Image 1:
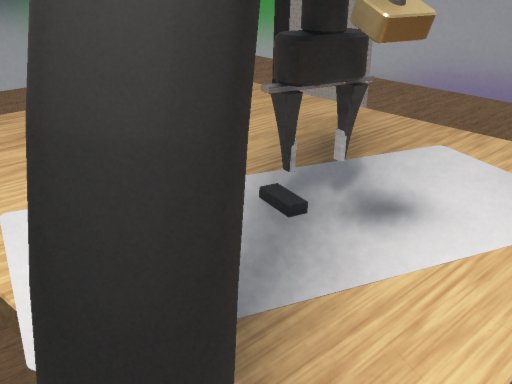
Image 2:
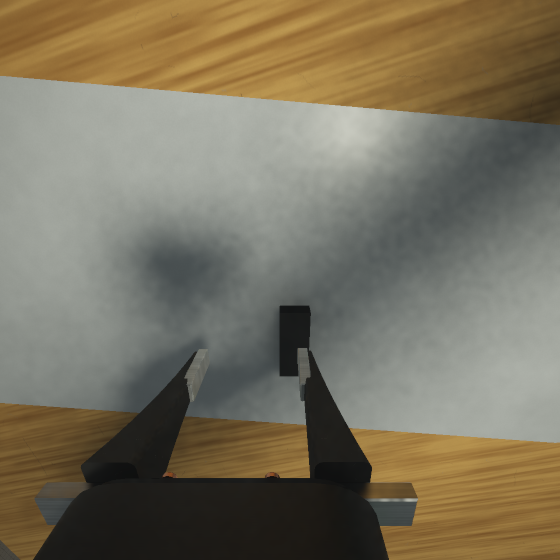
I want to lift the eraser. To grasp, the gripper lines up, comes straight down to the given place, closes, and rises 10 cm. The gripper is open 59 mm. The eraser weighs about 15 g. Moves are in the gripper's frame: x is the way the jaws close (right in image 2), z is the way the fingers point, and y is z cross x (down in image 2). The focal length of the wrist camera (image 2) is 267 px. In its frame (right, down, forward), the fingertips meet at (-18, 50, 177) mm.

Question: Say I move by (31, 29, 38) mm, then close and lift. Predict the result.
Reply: It's held firmly, and lifts cleanly.

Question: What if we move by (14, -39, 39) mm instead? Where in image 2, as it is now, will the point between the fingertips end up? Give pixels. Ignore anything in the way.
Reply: (273, 280)
